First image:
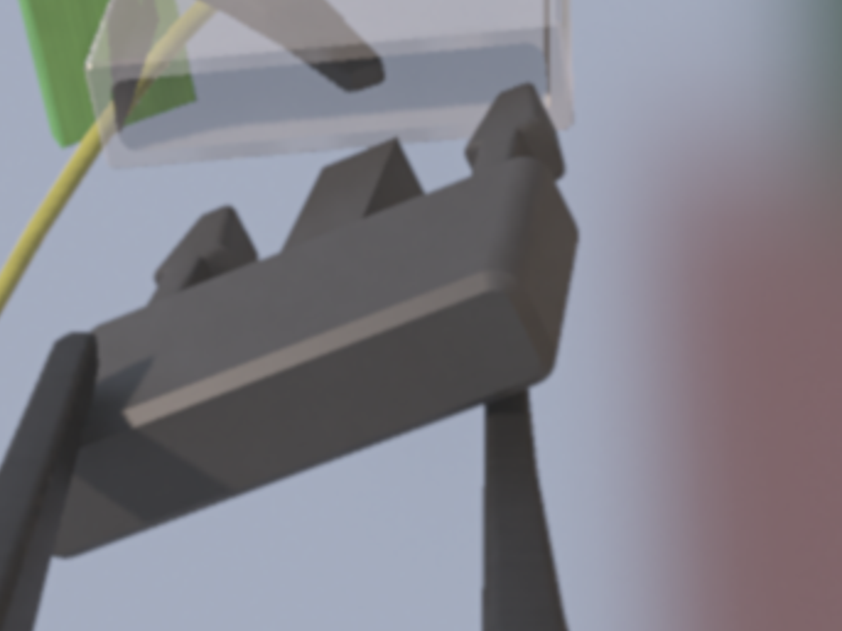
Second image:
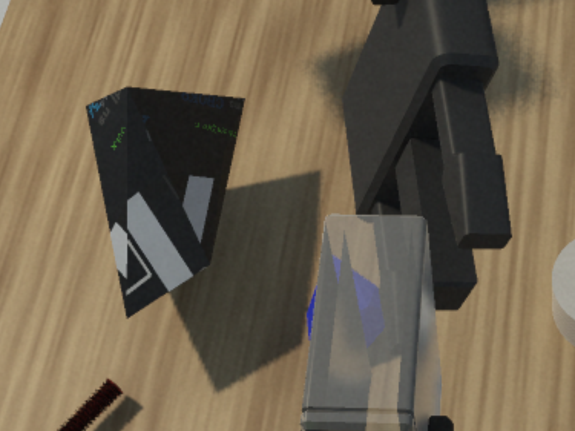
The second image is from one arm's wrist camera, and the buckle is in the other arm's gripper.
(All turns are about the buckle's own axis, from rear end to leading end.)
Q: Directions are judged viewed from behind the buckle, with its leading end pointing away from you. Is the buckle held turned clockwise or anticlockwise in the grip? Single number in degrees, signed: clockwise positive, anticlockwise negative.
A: -26
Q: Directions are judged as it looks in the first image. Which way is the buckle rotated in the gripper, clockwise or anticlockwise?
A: anticlockwise
